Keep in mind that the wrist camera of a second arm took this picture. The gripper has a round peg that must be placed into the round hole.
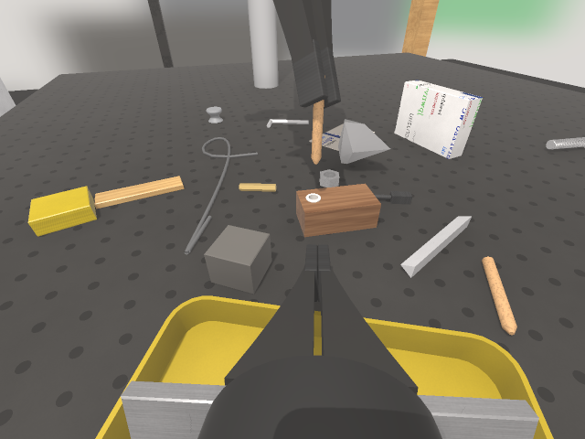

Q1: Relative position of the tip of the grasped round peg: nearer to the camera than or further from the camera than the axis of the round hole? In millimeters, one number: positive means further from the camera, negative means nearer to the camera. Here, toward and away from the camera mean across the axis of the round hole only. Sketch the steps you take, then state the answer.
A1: Bottom at (315, 163), round hole at (313, 197)
Gap along the axis ≈ 29.9 mm
Pushed straight in, it lands at (314, 197)
Its miss has a component of 0.2 px further from the camera
Scale that way ≈ 0.67 px/mm
Offset = 0.2 / 0.67 = 0.3 mm
Final answer: 0.3
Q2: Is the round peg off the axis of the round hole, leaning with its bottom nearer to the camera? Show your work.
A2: If it were straight, the round peg would be seen about 64° from end-on
It's seen about 75° from end-on
Its tail end leans 75 - 64 = 11° further from the camera, so its bottom points nearer to the camera
Final answer: yes
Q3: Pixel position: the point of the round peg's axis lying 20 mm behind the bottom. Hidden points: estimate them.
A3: (317, 136)
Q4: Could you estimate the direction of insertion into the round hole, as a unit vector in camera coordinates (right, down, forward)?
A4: [0.00, 0.80, 0.60]
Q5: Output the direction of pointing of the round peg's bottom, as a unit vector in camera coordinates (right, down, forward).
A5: [-0.01, 0.90, 0.44]
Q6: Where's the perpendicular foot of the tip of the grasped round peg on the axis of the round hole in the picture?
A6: (314, 163)
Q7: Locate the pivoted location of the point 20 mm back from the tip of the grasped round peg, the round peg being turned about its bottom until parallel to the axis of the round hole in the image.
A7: (317, 138)
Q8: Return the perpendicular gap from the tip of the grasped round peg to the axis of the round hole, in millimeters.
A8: 0.8
